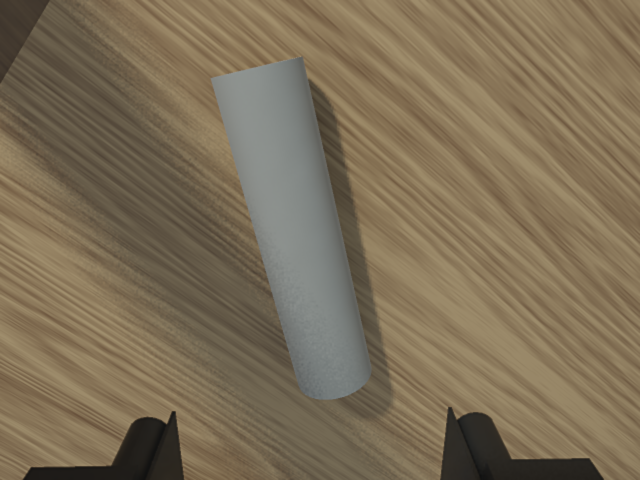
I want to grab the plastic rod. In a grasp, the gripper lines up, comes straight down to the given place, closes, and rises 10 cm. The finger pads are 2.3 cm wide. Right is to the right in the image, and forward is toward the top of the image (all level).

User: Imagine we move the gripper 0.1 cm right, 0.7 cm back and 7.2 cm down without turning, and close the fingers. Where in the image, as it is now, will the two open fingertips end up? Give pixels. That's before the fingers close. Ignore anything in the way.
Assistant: (232, 321) and (396, 319)

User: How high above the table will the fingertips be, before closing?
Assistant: 2.3 cm

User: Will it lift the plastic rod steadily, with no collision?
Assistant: No.
